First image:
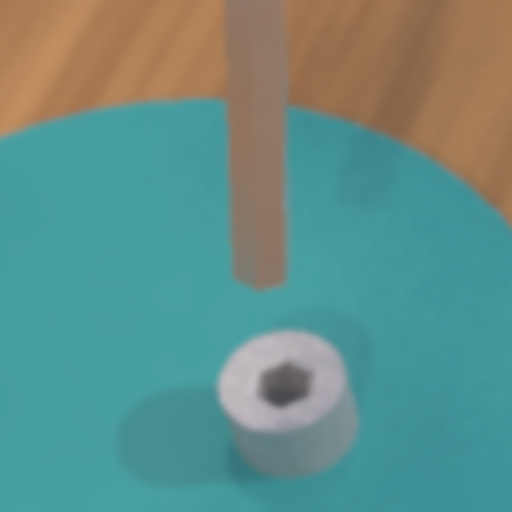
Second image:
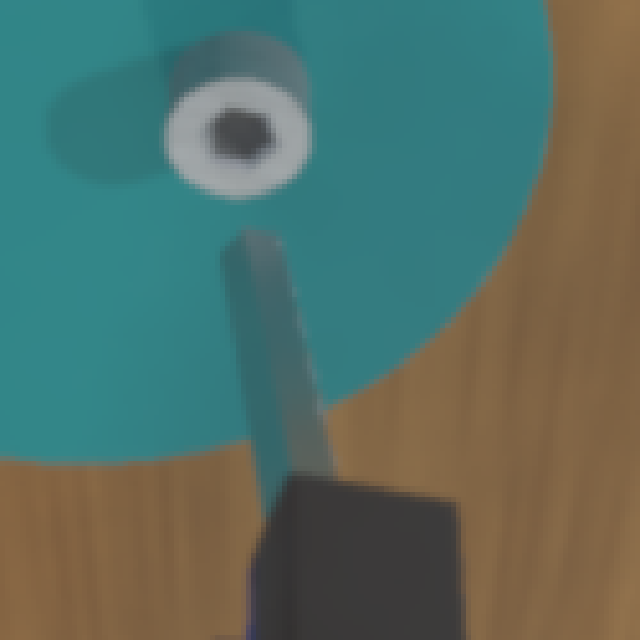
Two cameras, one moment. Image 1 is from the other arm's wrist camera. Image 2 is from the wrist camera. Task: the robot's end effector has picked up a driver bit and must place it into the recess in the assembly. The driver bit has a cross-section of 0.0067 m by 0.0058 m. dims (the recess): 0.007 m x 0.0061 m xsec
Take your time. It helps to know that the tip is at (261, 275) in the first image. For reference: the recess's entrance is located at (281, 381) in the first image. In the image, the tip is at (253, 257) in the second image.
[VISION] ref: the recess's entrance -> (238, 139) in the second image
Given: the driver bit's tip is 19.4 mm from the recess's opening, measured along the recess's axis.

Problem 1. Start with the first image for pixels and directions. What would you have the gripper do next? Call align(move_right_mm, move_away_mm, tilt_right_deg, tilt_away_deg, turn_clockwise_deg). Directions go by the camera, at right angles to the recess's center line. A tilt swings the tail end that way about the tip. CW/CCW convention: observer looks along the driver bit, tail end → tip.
align(-1.3, 0.8, -13, -10, 0)
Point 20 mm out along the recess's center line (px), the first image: (246, 270)
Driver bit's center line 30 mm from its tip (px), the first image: (256, 42)
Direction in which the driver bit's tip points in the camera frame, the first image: [-0.12, 0.68, 0.72]
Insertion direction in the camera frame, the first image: [0.03, 0.50, 0.86]
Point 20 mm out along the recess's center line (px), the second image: (236, 262)
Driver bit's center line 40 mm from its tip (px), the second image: (296, 468)
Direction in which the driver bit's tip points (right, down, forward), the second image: [-0.18, -0.54, 0.82]
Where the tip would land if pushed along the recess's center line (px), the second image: (253, 137)
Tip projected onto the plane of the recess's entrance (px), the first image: (294, 383)
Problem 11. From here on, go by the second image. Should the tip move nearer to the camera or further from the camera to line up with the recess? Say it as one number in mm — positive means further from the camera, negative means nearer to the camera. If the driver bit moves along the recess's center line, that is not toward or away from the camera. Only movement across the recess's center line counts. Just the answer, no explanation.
0.1
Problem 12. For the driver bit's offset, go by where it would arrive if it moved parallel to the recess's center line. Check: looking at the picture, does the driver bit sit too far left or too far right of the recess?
Too far right
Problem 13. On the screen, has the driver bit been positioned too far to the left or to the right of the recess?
It has been positioned too far to the right.
